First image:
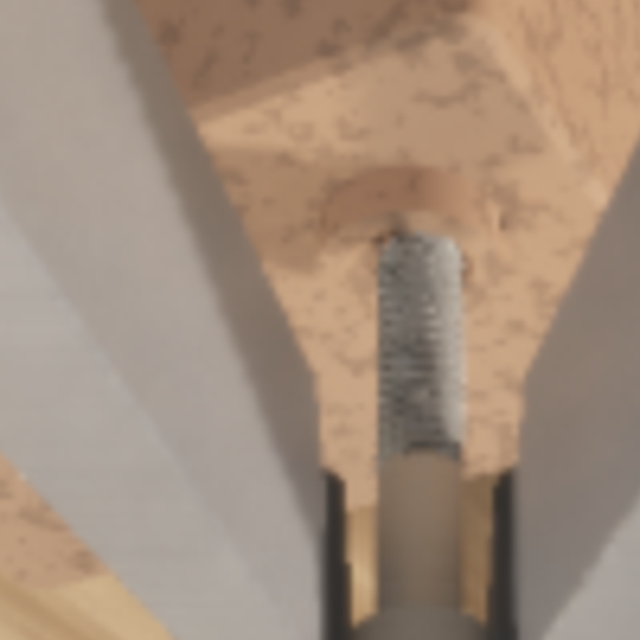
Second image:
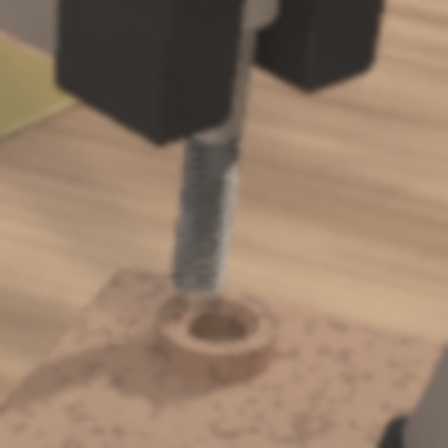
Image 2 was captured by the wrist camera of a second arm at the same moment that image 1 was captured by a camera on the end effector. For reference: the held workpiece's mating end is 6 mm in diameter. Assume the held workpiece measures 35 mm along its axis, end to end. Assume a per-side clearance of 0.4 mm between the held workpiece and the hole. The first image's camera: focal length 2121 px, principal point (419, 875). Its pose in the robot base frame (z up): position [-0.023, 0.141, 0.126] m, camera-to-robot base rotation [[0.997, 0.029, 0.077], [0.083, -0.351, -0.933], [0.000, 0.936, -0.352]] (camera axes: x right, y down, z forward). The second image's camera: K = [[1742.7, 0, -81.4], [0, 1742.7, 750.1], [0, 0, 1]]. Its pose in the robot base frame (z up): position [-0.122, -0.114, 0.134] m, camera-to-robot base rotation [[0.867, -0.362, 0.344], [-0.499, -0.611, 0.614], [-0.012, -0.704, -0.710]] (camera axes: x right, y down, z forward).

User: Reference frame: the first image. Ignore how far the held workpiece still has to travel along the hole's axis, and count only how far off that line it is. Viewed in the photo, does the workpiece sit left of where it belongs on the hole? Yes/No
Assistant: No
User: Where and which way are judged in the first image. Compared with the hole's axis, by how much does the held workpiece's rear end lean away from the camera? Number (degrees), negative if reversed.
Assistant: 0
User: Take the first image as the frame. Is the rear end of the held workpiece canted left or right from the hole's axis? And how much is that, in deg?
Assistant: 0°
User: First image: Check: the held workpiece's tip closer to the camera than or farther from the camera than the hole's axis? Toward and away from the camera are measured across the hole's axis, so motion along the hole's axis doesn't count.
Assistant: Closer
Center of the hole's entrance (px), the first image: (409, 270)
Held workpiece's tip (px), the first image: (420, 256)
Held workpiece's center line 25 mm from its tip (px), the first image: (420, 576)
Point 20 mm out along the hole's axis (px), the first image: (408, 515)
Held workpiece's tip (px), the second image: (197, 282)
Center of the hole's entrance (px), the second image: (217, 320)
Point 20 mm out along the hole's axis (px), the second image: (239, 144)
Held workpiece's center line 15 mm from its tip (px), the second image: (212, 152)
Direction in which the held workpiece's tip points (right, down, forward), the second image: [0.01, 0.70, 0.71]
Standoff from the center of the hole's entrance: 2 mm
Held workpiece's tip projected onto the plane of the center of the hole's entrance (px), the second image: (195, 300)
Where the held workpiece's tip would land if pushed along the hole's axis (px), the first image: (420, 230)
